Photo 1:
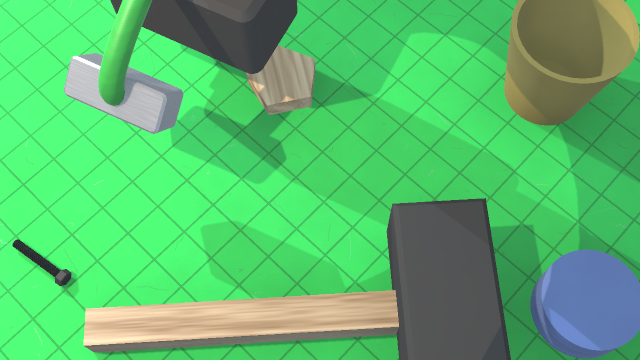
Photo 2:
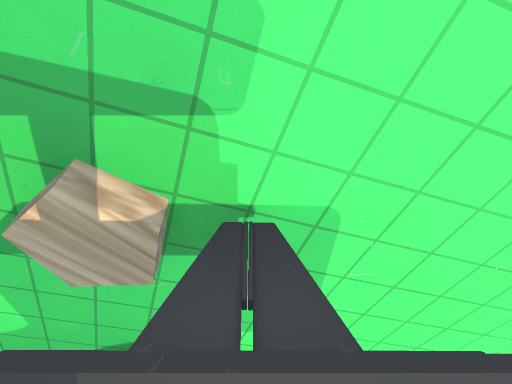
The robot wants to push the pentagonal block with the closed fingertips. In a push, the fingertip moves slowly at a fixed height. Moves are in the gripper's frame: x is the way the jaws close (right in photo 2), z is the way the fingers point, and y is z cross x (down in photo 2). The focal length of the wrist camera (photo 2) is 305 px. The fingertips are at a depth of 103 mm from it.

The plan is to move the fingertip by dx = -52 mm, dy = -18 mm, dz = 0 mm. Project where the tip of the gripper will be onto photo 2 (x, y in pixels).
[73, 184]

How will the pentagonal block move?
It slides, and turns counterclockwise by about 55° (seen from above).
